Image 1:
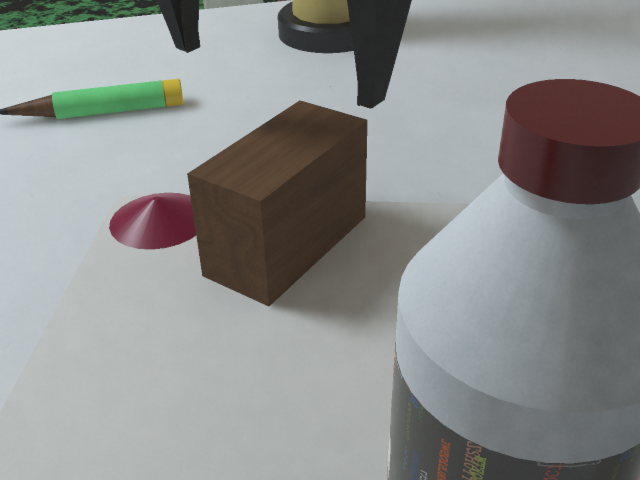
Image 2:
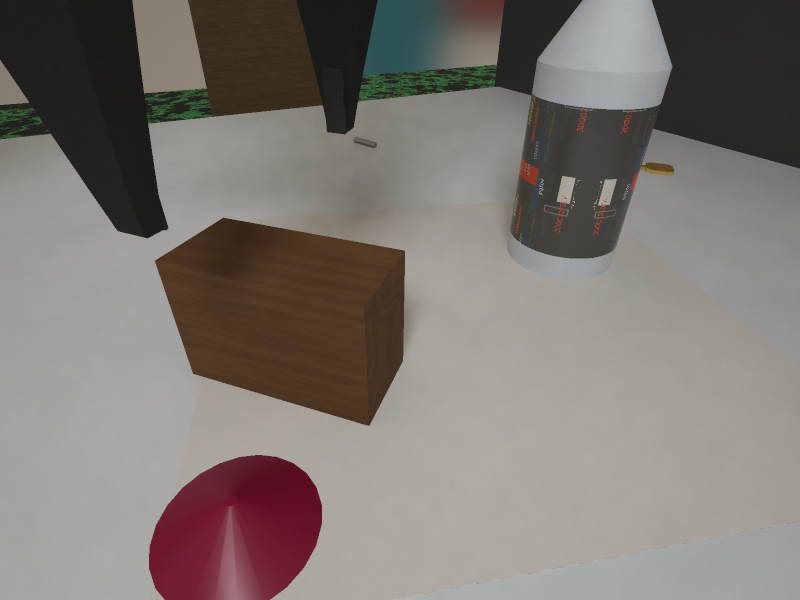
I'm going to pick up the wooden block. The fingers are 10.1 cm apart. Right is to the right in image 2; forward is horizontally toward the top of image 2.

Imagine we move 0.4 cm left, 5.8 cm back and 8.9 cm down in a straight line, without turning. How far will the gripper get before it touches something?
About 5.1 cm
